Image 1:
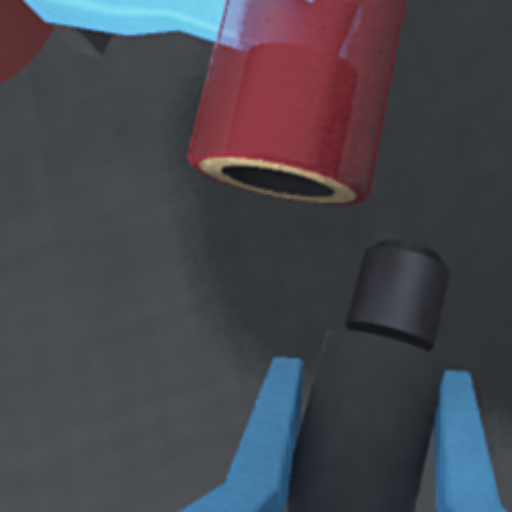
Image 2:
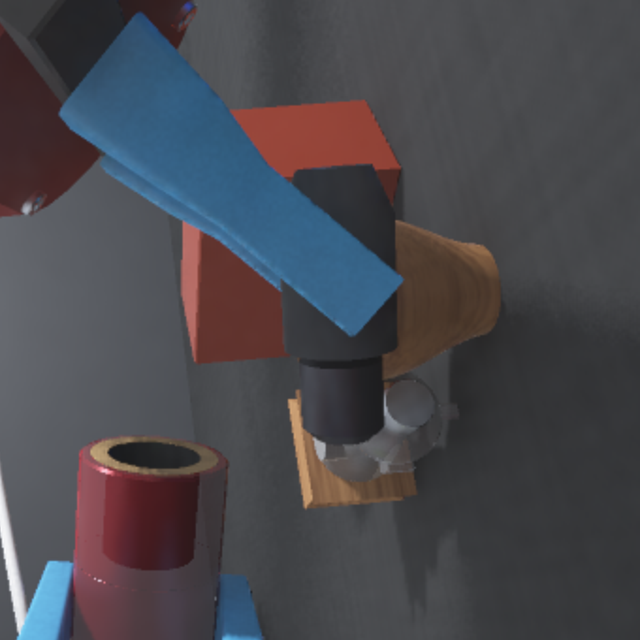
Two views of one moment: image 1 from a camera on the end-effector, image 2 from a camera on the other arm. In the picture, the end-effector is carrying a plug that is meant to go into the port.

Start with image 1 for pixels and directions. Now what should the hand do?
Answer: Swing the plug's tail end 5° right and 8° farther from the camera, pivoting on its tip. Shift the plug 17.6 mm left and 26.8 mm closer to the camera. Then guide it straight in.
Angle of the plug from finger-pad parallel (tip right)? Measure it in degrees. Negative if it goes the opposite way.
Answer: 10
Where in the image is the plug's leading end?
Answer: (410, 251)
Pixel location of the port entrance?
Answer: (278, 181)
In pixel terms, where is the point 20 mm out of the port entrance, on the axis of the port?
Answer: (238, 364)
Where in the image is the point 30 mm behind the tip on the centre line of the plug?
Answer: (354, 474)
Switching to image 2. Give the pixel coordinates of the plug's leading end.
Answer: (343, 435)
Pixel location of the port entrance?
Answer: (154, 454)
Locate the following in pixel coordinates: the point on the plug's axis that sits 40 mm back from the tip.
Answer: (333, 169)
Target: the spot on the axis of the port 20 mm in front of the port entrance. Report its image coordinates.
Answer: (163, 310)
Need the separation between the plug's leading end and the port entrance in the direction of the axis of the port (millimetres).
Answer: 0.8 mm
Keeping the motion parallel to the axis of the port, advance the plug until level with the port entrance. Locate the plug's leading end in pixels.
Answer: (342, 440)
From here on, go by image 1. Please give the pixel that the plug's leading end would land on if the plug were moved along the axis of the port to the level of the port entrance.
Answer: (411, 245)
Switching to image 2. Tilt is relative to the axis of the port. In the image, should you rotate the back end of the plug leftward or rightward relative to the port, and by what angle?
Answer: Rightward, 8°
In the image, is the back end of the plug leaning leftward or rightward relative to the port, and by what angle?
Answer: Leftward, 8°
